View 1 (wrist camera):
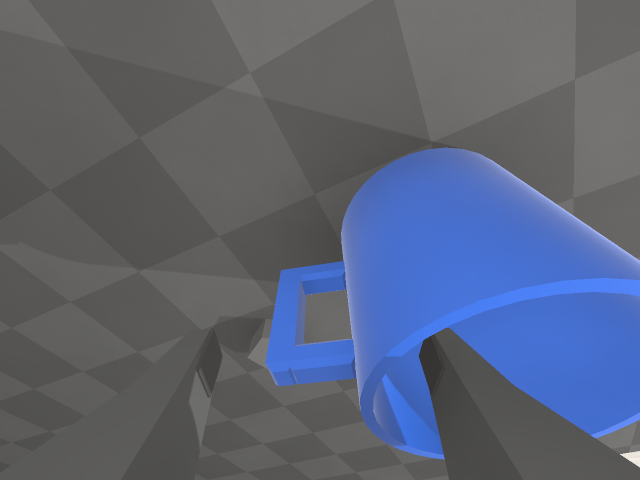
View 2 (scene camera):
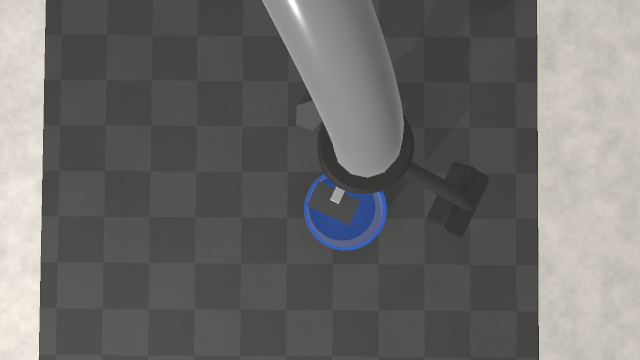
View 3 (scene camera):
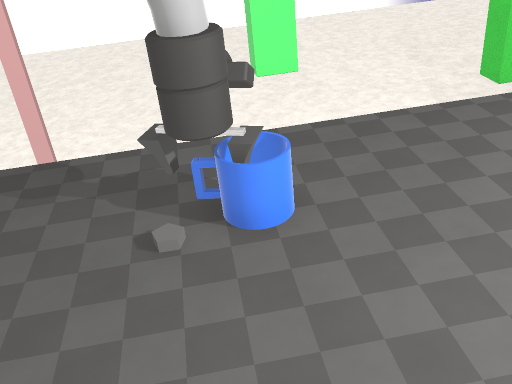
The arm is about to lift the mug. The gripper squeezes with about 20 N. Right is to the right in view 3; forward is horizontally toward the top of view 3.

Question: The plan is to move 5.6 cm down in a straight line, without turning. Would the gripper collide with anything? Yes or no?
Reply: Yes
